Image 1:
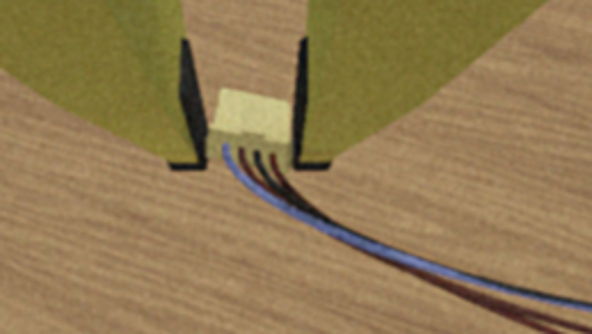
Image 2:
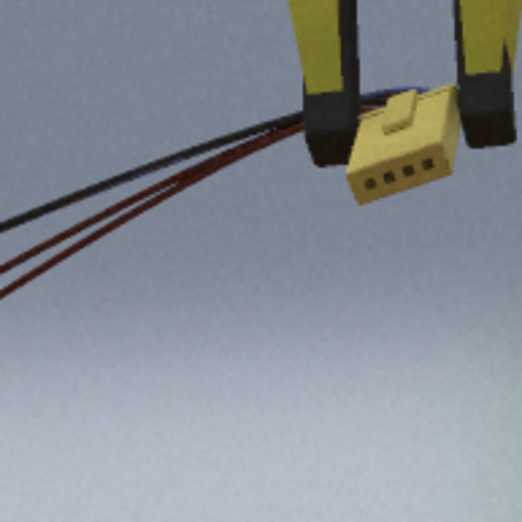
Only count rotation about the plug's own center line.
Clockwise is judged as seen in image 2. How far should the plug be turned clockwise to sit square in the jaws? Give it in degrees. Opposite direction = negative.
13
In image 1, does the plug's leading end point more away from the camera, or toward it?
Away
